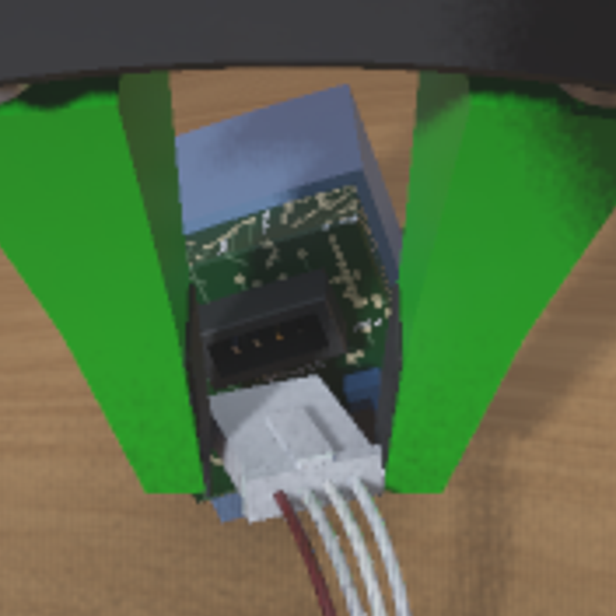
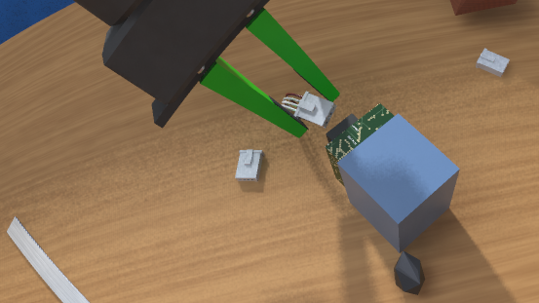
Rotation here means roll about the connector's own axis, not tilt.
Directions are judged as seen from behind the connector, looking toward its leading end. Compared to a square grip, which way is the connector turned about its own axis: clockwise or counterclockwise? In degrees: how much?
counterclockwise, 1.2°
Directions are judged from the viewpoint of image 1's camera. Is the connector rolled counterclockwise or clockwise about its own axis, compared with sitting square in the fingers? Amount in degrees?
counterclockwise, 1.2°
